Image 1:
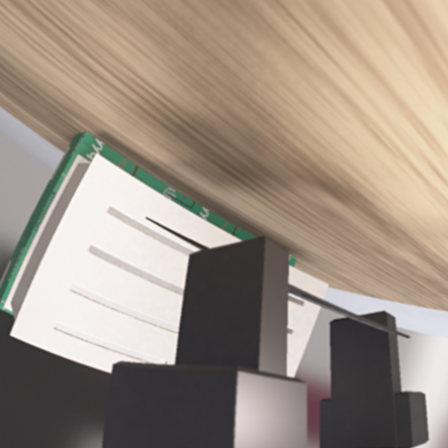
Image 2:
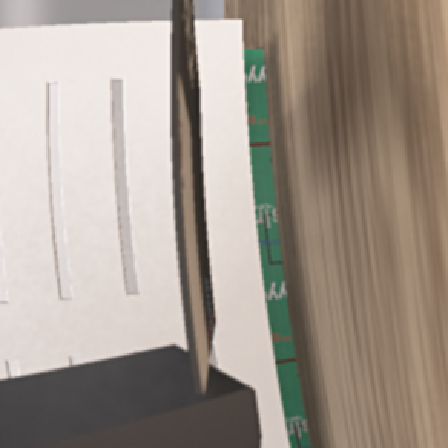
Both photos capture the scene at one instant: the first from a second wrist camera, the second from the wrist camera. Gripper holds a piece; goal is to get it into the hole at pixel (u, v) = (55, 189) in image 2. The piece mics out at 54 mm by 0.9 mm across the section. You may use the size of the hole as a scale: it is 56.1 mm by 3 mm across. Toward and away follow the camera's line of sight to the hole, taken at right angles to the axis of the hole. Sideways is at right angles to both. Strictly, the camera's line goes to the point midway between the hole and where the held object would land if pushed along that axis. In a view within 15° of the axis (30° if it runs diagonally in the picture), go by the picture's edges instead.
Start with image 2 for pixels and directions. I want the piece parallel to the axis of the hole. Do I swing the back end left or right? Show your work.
Leading end at (203, 203)
50 mm back along its center line: (192, 169)
If it were straight, that would be at (219, 189)
The difference has a component of 27.5 px left
At about 6.46 px/mm, that's 27.5 / 6.46 = 4.3 mm
Its back end leans asin(4.3 / 50) = 5° that way, so its leading end points right
=> Right
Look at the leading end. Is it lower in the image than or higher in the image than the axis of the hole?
Lower
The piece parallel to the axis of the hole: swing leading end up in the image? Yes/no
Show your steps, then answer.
Leading end at (203, 203)
50 mm back along its center line: (192, 169)
If it were straight, that would be at (219, 189)
The difference has a component of 18.4 px up in the image
At about 6.6 px/mm, that's 18.4 / 6.6 = 2.8 mm
Its back end leans asin(2.8 / 50) = 3° that way, so its leading end points down in the image
=> Yes
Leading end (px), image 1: (200, 248)
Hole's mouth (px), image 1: (129, 311)
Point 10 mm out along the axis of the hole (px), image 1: (137, 319)
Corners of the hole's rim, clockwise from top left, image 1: (72, 283), (181, 328), (179, 333), (70, 289)
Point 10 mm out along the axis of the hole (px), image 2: (48, 186)
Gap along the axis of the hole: 21.1 mm
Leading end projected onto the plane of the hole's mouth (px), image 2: (199, 207)
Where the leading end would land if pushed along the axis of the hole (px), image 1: (177, 240)
